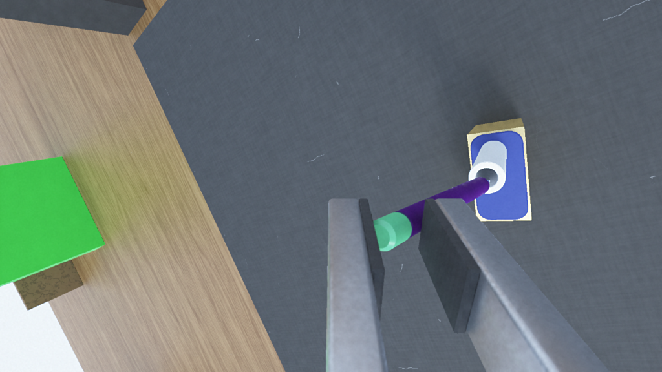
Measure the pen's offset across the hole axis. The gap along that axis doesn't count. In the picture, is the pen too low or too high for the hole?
It's too high in the picture.
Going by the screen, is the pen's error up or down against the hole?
The error is up on the screen.
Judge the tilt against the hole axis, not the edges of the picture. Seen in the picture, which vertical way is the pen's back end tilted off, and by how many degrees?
Up, 5°
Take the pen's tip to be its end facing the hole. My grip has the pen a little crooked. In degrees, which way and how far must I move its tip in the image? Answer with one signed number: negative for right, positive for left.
11°
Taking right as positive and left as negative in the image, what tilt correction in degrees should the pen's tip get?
-11°
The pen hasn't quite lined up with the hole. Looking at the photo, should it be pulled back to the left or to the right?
It should be pulled back to the left.
